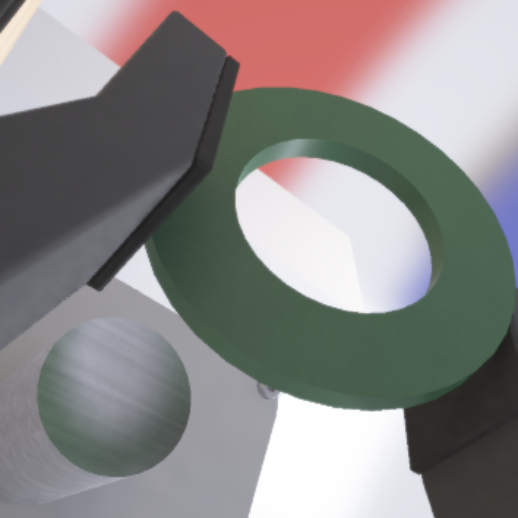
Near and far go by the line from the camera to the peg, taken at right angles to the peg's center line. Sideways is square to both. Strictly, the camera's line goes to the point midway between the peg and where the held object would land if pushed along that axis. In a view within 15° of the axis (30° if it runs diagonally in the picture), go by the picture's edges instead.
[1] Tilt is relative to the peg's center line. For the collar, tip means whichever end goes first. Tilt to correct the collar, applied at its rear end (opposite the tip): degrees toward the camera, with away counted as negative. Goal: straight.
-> -9°

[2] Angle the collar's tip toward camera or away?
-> toward

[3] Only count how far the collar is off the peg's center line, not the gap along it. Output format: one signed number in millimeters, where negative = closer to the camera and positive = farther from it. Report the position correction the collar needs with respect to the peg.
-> -23.3

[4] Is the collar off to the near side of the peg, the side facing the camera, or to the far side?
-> far

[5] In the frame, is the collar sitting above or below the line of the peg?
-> Above

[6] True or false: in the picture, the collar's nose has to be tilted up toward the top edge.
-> True

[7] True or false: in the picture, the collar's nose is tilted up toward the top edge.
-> False
